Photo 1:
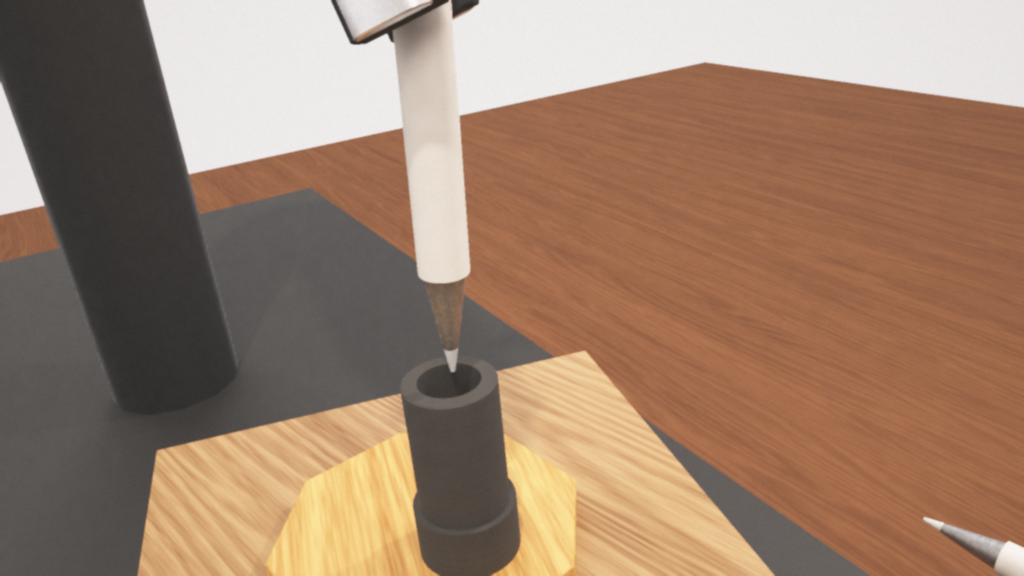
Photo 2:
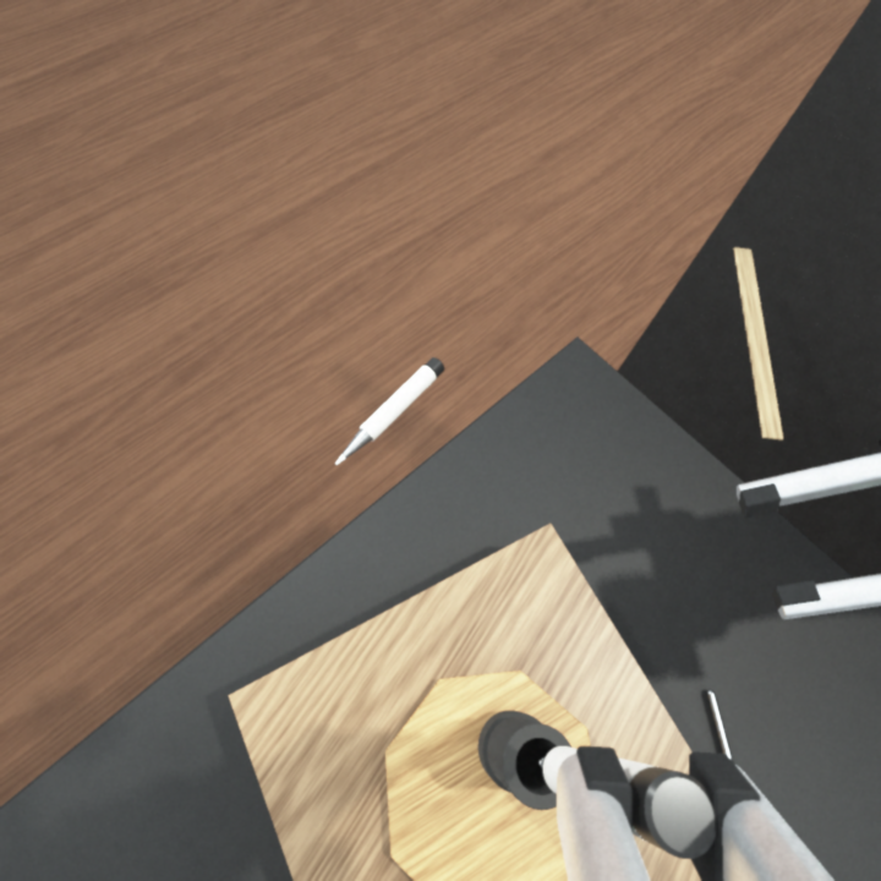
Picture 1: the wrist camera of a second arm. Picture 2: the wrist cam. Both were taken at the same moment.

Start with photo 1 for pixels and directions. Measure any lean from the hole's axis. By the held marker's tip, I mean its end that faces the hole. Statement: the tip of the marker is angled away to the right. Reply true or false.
false
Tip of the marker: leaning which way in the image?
Left
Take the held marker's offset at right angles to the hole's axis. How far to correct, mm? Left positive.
1.5 mm
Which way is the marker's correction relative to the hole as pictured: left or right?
Left
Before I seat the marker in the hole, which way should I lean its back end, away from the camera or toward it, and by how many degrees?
Away from the camera, by 1.5 degrees.
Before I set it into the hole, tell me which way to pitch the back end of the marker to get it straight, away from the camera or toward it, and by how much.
Away from the camera by 1.5°
